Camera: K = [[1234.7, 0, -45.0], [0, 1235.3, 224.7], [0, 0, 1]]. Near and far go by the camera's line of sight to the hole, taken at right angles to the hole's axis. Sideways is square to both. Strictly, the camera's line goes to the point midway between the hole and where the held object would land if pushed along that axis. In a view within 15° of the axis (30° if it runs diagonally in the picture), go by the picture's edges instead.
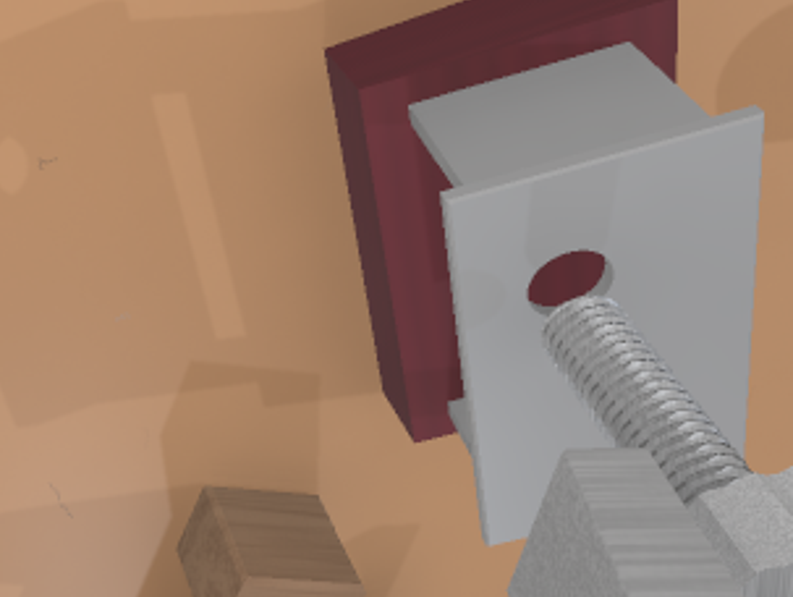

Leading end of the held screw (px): (579, 325)
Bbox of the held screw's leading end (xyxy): [539, 293, 620, 355]
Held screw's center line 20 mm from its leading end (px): (668, 444)
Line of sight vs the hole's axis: 46.0°
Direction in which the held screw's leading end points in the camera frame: [-0.06, -0.57, 0.82]
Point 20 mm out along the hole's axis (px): (651, 396)
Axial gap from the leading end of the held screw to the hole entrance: 5.5 mm
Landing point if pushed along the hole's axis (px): (559, 296)
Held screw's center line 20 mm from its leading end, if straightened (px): (663, 444)
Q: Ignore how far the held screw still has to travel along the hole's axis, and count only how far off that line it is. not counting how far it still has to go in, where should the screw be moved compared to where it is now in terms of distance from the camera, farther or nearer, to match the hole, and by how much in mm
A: nearer, 0.9 mm
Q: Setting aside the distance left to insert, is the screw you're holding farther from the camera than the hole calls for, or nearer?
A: Farther
